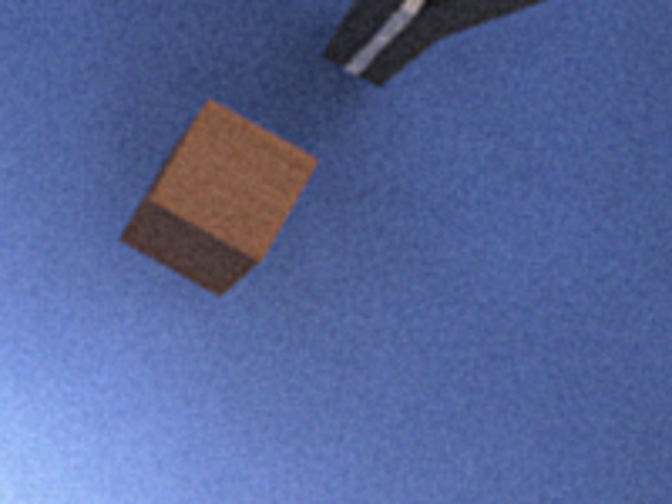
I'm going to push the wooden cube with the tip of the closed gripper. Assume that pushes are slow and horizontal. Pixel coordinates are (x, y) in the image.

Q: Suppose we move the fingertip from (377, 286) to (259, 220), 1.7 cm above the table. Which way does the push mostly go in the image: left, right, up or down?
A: left

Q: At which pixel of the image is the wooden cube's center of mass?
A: (214, 201)

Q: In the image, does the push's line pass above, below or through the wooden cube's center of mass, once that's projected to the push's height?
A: Through it

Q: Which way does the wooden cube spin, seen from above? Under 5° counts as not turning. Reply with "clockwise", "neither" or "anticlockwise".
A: neither
